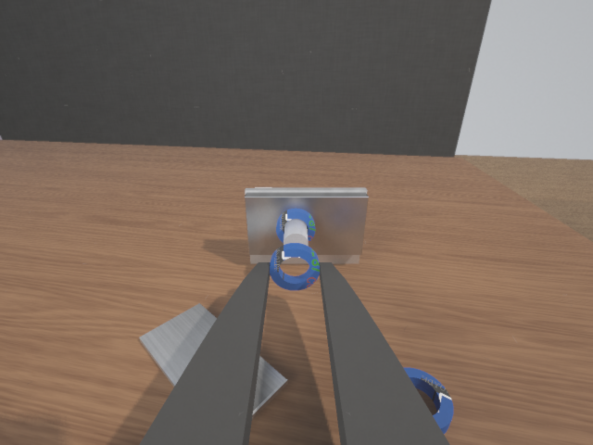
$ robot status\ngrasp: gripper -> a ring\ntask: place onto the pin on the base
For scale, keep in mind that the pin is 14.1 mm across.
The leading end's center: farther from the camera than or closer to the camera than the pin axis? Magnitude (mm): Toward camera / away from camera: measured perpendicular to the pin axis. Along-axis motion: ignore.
farther, 0.2 mm
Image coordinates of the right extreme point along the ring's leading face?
(318, 263)
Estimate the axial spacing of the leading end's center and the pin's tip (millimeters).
19.2 mm
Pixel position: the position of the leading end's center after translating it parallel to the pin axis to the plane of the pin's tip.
(294, 244)
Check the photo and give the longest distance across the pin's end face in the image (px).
25 px
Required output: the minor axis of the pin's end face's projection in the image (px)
21 px
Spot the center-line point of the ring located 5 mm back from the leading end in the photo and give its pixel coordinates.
(294, 269)
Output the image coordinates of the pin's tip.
(295, 244)
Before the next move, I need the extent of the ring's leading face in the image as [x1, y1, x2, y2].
[270, 242, 318, 283]
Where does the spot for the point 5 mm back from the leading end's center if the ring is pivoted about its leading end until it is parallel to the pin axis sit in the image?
(294, 269)
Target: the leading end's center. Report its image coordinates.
(294, 263)
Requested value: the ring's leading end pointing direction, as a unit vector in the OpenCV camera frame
[0.00, -0.42, 0.91]
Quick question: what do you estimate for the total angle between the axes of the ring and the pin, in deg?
0 degrees
